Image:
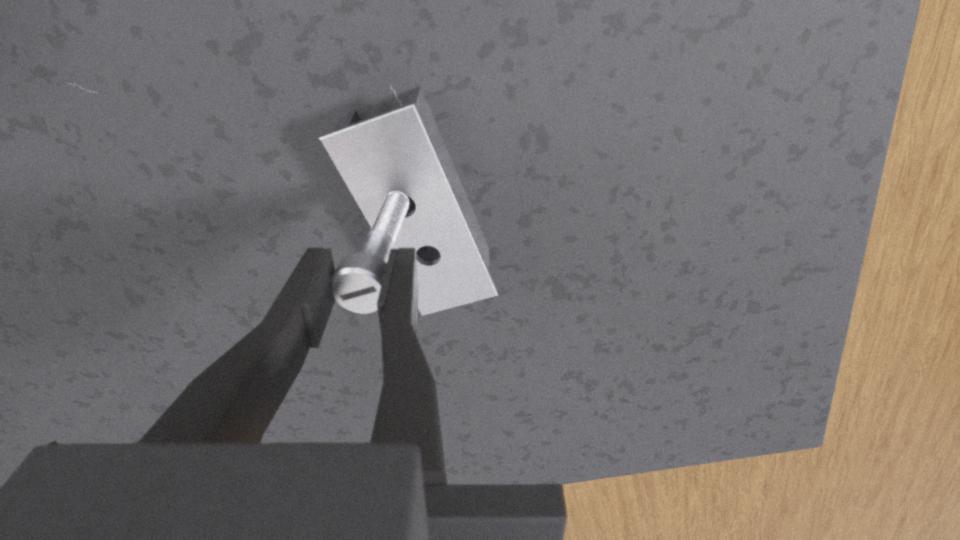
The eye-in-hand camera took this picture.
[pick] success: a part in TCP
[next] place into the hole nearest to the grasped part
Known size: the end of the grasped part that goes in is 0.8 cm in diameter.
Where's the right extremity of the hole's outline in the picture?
(415, 209)
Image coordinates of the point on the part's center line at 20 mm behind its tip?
(383, 234)
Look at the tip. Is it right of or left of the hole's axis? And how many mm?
1.9 mm left
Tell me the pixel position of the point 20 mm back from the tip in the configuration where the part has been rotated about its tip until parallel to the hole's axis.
(389, 235)
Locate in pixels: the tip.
(397, 201)
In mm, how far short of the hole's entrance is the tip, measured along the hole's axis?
1.5 mm
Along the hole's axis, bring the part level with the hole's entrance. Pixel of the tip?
(398, 198)
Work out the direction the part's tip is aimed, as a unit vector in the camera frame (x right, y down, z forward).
[0.09, -0.60, 0.80]
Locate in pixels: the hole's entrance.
(402, 206)
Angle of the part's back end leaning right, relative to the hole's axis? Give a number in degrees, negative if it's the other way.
-5
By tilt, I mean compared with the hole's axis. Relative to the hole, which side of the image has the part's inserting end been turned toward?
Right
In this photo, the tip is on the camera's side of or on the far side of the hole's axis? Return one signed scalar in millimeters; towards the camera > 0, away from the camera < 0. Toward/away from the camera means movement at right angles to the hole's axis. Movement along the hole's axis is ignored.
2.4
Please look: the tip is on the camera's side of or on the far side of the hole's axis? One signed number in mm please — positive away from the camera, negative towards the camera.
-2.4
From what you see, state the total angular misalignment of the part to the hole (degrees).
5
